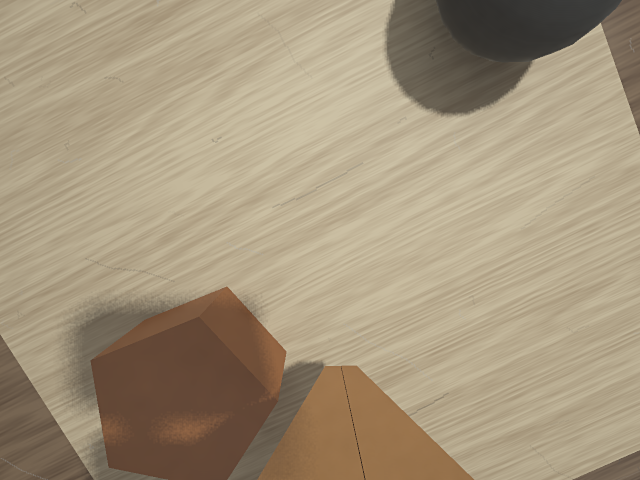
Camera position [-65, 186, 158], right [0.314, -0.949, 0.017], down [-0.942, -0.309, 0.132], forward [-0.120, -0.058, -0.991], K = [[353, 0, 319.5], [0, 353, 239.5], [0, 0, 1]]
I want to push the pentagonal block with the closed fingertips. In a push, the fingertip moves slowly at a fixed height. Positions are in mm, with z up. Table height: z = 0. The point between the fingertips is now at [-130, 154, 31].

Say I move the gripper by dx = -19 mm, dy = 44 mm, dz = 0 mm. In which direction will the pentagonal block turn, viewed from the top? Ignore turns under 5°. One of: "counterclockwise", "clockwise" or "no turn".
no turn
